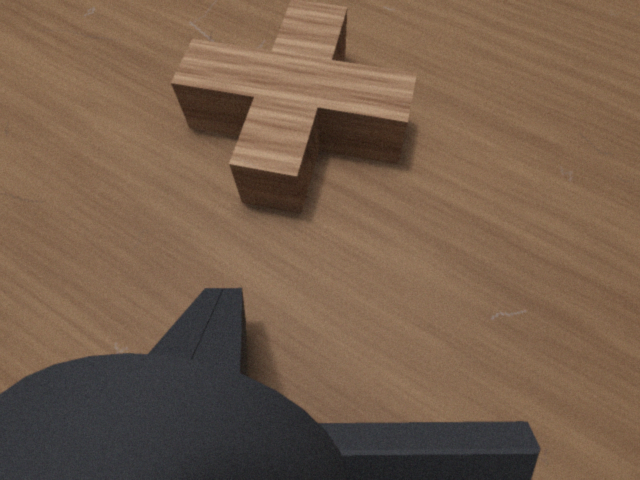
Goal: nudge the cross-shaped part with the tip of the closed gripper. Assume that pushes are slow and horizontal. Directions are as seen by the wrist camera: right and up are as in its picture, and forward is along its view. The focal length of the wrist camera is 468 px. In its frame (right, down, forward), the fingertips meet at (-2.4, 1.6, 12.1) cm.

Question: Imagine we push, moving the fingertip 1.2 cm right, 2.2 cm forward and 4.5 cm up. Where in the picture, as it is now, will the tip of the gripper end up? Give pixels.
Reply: (279, 146)

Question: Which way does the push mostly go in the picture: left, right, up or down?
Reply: up

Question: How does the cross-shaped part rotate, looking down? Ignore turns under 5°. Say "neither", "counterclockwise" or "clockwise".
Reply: neither
